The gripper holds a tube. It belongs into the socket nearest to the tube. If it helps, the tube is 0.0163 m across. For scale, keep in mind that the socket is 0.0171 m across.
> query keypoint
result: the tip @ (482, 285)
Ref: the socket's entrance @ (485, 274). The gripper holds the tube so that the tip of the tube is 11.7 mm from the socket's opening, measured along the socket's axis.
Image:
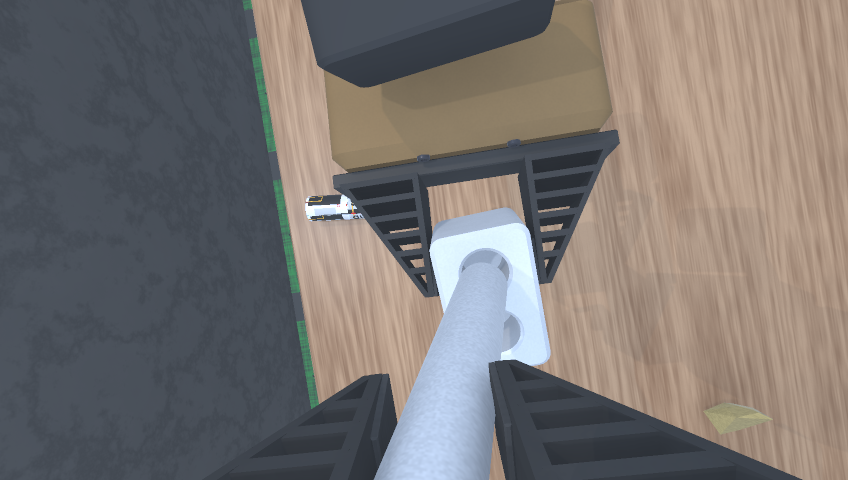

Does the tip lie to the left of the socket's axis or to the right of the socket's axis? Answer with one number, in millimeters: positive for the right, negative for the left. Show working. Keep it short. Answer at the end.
Tip at (482, 285), socket at (485, 274)
Gap along the axis ≈ 11.7 mm
Pushed straight in, it lands at (480, 274)
Its miss has a component of 5.2 px to the left
Scale that way ≈ 2.81 px/mm
Offset = 5.2 / 2.81 = 1.9 mm
Answer: -1.9

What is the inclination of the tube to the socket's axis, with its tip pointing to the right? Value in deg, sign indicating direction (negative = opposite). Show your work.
Tip at (482, 285)
50 mm back along its center line: (462, 366)
If it were straight, that would be at (499, 367)
The difference has a component of 35.8 px to the left
At about 4.59 px/mm, that's 35.8 / 4.59 = 7.8 mm
Its tail end leans asin(7.8 / 50) = 9° that way, so its tip points to the right
Answer: 9
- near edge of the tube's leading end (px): (477, 262)
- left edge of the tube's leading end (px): (459, 289)
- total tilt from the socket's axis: 9°
